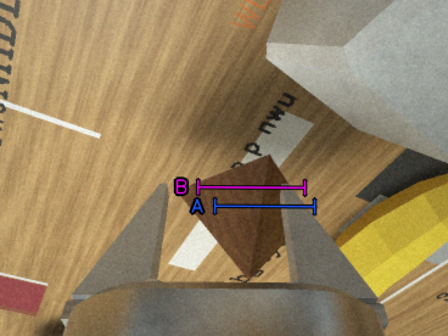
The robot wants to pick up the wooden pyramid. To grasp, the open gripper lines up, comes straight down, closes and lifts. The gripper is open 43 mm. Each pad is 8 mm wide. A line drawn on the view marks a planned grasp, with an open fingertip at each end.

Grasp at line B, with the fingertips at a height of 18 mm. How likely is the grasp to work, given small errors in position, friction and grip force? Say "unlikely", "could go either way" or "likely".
unlikely
